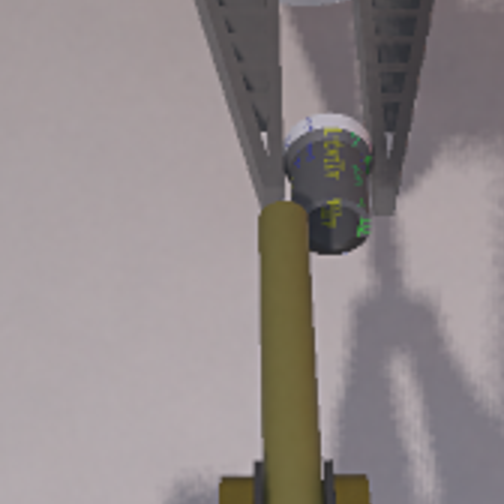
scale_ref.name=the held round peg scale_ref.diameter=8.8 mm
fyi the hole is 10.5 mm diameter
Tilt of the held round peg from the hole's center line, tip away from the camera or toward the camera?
Away
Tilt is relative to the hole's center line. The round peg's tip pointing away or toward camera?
away
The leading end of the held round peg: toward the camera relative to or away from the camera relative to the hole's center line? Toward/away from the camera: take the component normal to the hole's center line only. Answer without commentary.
Toward
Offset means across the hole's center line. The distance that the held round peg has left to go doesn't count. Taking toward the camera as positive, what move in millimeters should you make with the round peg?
-11.4 mm
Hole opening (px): (331, 227)
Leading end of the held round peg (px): (283, 220)
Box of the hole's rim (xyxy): [304, 207, 359, 247]
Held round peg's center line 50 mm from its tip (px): (291, 440)
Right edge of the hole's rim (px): (359, 226)
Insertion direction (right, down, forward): [-0.02, -0.80, 0.60]
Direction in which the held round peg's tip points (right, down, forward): [-0.02, -0.77, 0.64]
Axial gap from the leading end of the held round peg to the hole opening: 9.1 mm
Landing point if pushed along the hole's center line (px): (282, 185)
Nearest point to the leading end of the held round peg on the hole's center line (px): (334, 262)
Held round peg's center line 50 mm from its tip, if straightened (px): (289, 452)
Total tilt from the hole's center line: 3°
